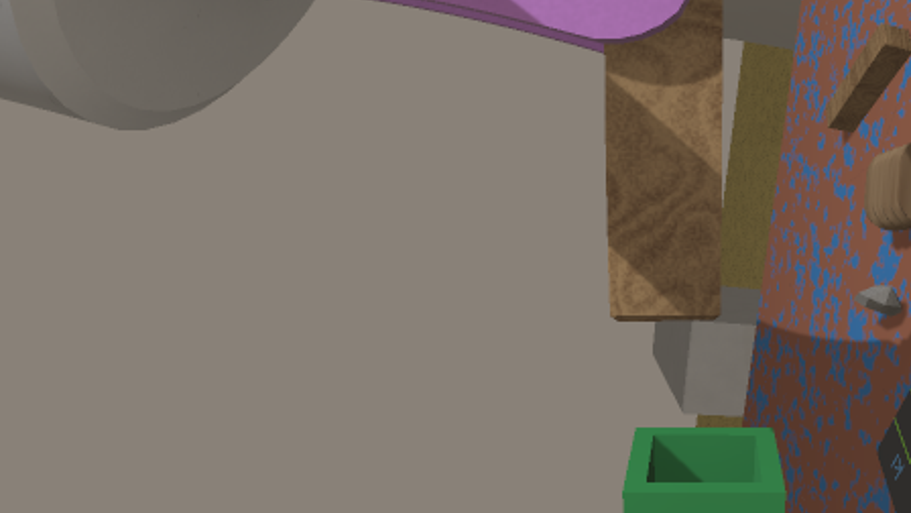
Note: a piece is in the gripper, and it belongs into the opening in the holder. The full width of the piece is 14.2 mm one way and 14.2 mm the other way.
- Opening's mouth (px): (704, 456)
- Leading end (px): (668, 312)
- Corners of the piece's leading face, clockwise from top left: (628, 304), (712, 304), (712, 321), (618, 321)
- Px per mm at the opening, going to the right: 6.7
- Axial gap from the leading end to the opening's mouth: 22.0 mm
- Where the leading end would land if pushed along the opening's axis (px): (670, 455)
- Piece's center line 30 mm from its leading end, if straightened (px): (666, 93)
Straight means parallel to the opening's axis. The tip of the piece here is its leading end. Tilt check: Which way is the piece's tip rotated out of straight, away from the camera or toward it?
The tip is rotated 3° toward the camera.
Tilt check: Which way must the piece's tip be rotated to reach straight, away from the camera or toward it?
The tip must be rotated 3° away from the camera.
